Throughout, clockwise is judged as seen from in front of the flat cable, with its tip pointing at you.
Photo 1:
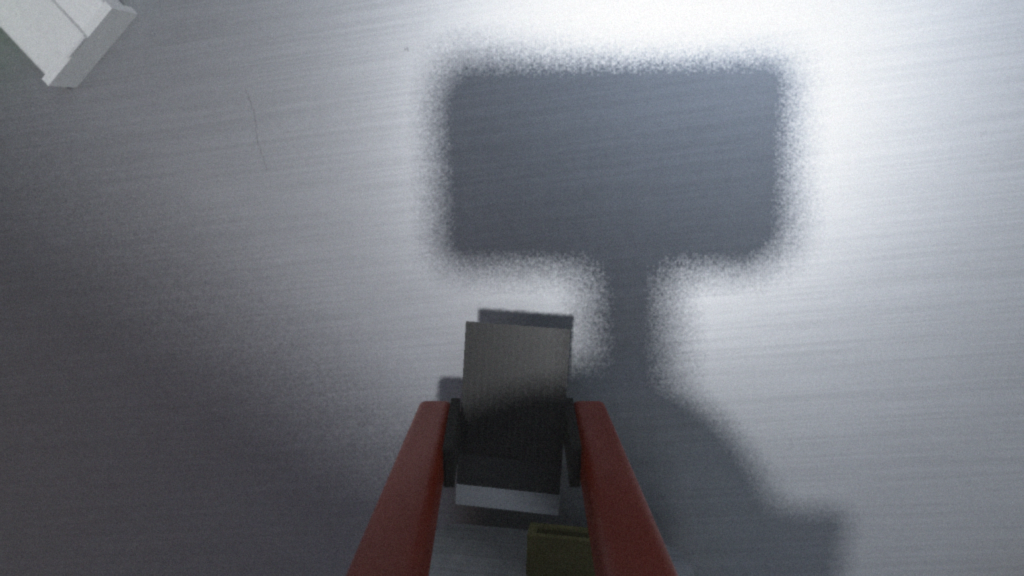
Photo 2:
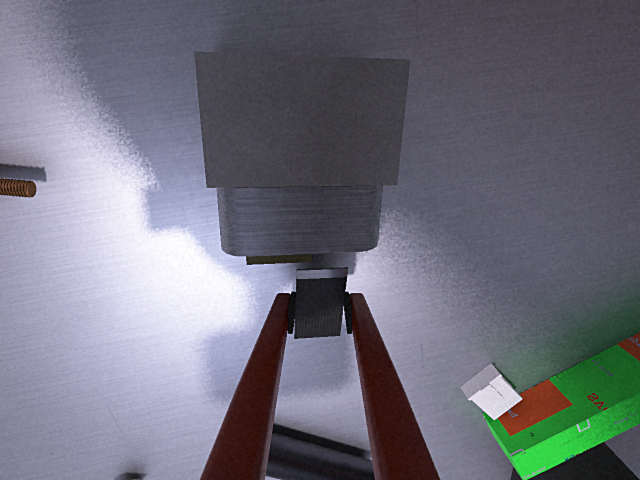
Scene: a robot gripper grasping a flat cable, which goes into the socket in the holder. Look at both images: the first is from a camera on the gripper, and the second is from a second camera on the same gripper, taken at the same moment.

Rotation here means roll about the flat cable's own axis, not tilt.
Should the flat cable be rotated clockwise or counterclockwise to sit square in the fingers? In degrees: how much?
9° clockwise
